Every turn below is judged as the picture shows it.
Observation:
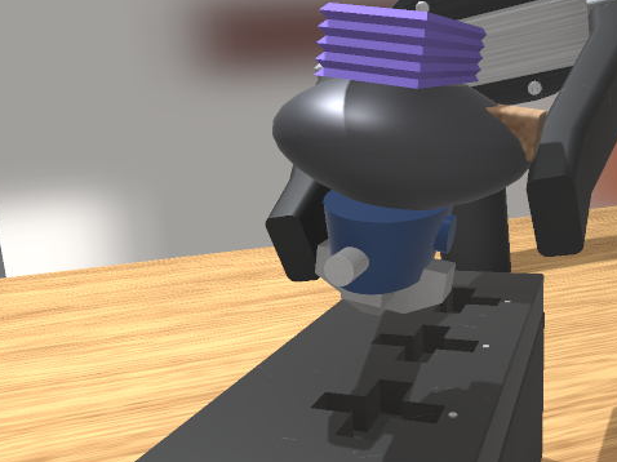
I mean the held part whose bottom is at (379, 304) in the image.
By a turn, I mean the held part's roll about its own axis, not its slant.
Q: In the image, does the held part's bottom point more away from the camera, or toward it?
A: away
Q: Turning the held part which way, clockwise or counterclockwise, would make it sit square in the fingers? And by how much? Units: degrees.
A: 1° counterclockwise
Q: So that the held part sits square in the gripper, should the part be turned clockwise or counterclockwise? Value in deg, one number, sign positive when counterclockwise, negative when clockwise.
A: +1
